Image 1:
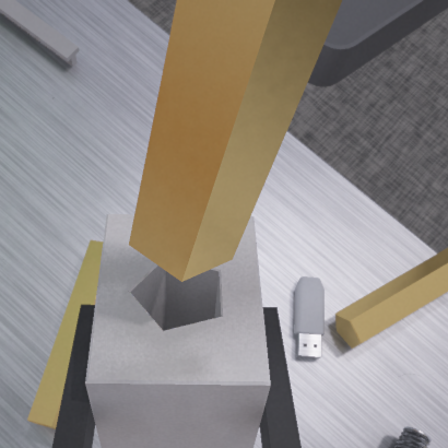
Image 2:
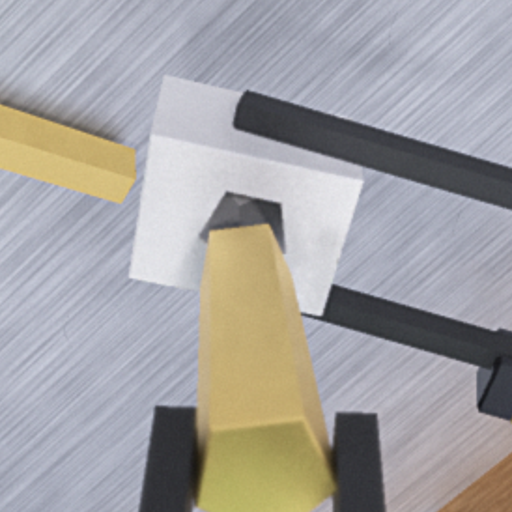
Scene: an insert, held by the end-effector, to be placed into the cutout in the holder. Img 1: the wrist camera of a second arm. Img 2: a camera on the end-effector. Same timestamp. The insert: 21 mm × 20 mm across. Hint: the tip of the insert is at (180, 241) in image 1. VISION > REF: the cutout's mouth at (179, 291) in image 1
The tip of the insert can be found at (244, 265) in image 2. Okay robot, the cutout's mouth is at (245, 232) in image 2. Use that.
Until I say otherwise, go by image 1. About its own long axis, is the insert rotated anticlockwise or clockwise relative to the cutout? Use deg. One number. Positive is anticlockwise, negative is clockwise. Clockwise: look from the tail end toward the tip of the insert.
19.1
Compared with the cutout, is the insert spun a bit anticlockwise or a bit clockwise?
anticlockwise
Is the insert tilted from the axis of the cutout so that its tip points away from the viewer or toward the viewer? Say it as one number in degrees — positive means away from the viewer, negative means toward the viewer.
0.5
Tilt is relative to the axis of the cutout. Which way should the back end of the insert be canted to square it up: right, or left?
It should be canted left.
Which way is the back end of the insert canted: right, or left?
It's canted right.
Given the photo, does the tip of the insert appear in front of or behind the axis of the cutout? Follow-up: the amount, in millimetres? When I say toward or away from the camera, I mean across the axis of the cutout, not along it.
0.0 mm
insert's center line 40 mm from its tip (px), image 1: (238, 50)
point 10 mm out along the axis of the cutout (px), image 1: (180, 261)
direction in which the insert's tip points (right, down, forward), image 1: [-0.22, 0.57, 0.79]
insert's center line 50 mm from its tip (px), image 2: (252, 354)
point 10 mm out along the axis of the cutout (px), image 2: (244, 253)
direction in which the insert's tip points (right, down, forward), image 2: [-0.05, -0.50, 0.86]
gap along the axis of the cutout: 15.8 mm
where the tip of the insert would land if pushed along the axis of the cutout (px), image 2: (245, 232)
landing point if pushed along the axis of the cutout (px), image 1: (180, 291)
